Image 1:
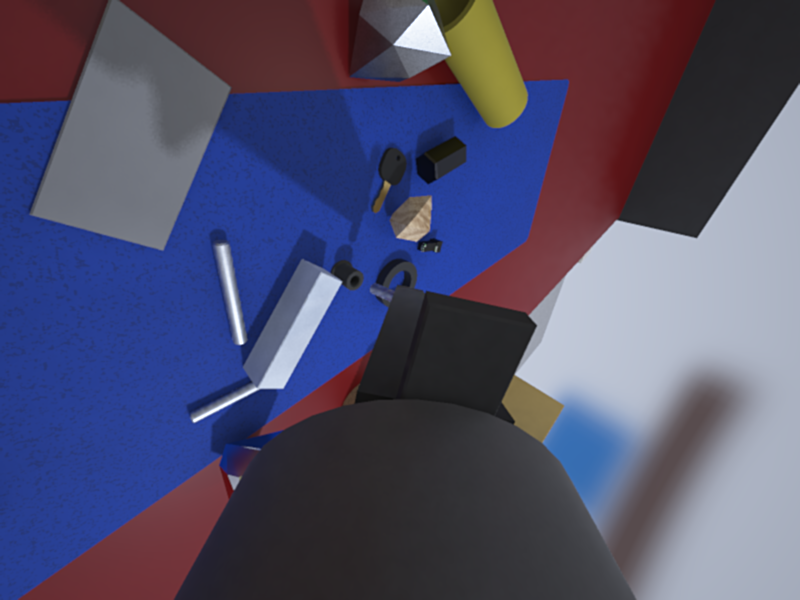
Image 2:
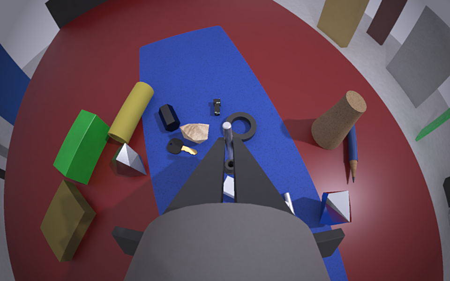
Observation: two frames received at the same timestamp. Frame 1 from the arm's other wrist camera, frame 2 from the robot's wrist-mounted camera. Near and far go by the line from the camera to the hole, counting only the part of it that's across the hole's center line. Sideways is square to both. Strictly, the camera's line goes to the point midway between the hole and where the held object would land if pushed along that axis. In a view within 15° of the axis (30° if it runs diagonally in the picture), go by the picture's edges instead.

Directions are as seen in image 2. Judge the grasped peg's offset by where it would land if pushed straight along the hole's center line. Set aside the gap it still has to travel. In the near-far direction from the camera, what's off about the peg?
It's too far from the camera.
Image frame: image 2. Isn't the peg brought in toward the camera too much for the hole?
No
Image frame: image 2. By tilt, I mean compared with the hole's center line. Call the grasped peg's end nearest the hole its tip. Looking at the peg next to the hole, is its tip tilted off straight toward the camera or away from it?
Its tip is tilted off toward the camera.
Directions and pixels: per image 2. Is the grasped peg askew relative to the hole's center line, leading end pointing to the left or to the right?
Right
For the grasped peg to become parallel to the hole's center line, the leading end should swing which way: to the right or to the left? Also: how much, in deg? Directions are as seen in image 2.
4.2° left
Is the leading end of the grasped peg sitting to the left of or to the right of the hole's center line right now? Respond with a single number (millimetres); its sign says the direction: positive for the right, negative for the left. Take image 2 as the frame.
-0.4
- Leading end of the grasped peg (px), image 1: (372,287)
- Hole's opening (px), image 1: (355,281)
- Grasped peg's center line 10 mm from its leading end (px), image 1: (383,292)
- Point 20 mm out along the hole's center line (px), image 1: (373,292)
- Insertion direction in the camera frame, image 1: [-0.70, -0.41, 0.58]
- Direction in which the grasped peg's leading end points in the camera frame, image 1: [-0.78, -0.33, 0.53]
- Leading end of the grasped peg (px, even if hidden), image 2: (230,156)
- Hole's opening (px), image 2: (230,163)
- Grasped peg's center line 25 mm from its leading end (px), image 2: (229,146)
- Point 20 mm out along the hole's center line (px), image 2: (231,158)
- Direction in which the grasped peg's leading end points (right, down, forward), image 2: [0.09, 0.51, 0.86]
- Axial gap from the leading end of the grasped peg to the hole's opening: 14.4 mm
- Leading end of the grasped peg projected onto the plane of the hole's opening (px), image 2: (230,160)
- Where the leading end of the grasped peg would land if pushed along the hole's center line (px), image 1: (360,280)
